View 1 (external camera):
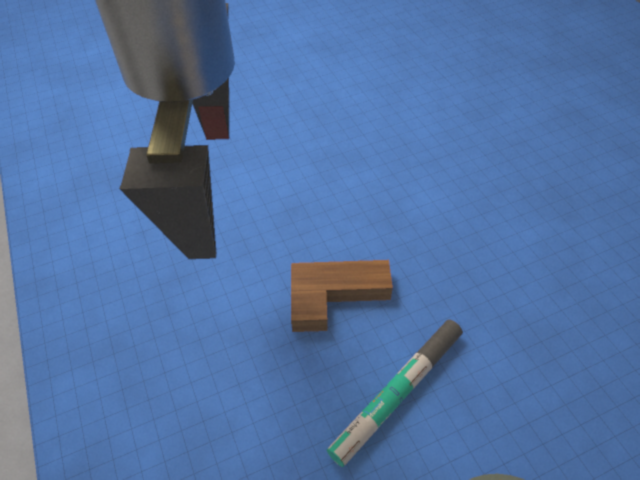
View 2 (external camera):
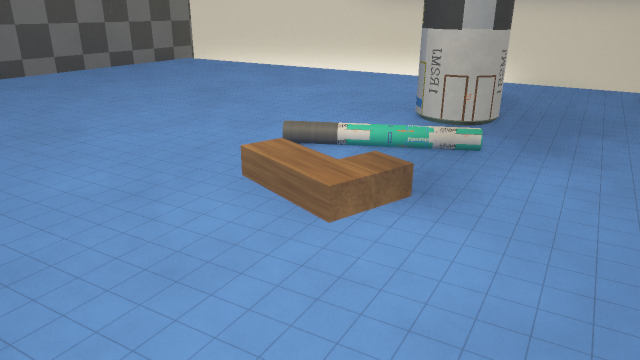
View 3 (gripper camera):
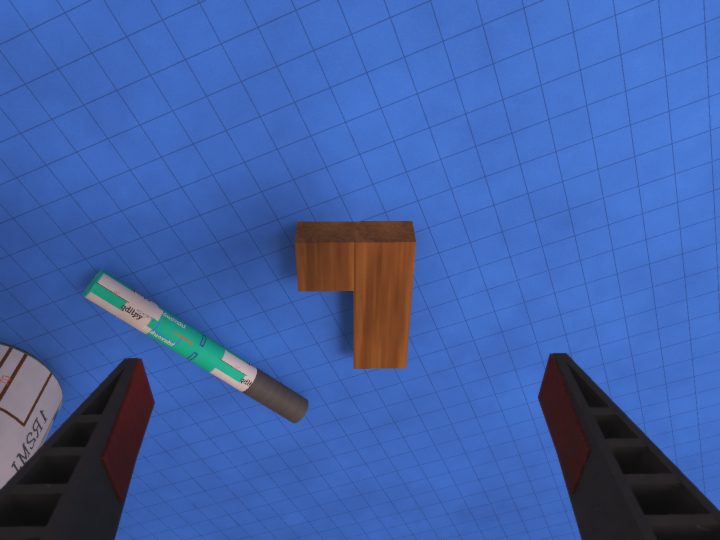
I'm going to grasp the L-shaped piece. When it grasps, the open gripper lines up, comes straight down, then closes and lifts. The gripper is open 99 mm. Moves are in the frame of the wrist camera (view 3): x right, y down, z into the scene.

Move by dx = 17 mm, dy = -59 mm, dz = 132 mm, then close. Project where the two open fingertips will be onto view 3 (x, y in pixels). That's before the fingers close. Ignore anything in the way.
(285, 203) and (494, 202)

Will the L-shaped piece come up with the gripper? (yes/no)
no

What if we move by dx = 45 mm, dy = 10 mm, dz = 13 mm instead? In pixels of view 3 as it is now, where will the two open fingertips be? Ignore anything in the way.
(330, 407) and (691, 402)

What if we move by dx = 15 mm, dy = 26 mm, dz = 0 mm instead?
(208, 484) and (602, 477)
